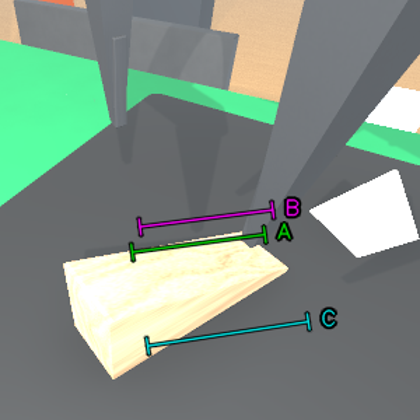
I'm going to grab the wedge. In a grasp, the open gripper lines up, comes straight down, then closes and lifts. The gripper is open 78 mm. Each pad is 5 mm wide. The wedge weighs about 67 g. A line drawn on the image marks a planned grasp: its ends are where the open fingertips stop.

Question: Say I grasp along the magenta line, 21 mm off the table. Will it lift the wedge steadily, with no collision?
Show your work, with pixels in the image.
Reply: Open fingertips: (139, 226) and (272, 210)
Way in: clear.
Between the pads: nothing. They close 13 mm short of it.
Answer: No
